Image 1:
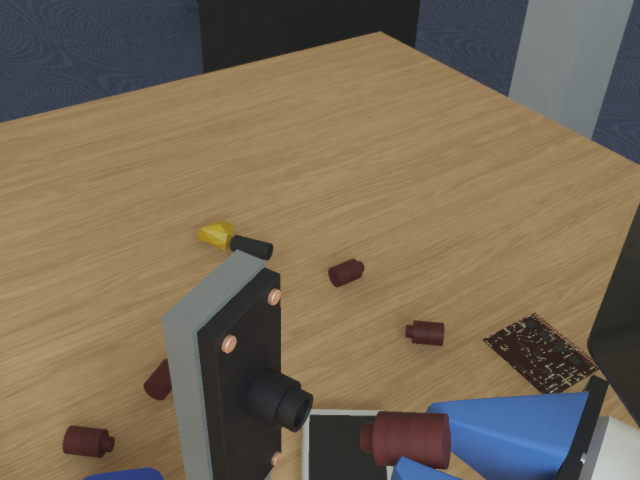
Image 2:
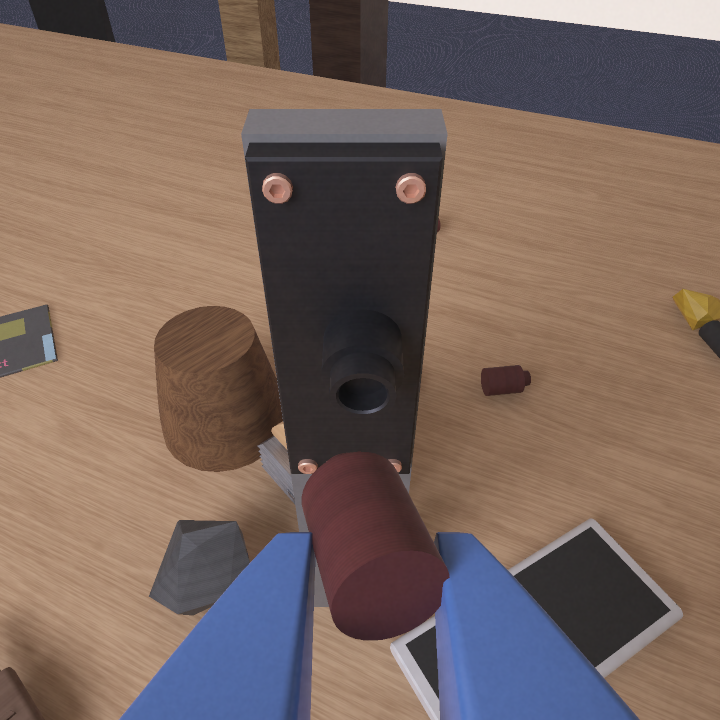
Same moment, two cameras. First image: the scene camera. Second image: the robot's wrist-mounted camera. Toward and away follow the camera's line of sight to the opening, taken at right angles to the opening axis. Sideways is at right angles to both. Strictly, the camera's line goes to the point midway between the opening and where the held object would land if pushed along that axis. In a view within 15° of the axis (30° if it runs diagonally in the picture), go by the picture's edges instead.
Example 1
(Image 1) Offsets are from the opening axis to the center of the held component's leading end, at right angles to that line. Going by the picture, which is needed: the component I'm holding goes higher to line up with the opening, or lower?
lower
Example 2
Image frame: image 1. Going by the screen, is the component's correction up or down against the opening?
The correction is down on the screen.
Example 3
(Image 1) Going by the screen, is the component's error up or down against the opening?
The error is up on the screen.
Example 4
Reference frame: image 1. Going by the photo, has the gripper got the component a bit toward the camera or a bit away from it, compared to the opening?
A bit toward the camera, 8.6 mm.
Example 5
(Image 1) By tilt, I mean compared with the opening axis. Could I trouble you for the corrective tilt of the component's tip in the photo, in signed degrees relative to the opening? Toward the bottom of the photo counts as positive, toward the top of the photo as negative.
-21.8°
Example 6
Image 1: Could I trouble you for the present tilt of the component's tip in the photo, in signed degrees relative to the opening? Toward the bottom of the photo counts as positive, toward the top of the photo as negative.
+21.8°
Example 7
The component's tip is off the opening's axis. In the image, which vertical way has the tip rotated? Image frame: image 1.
Down
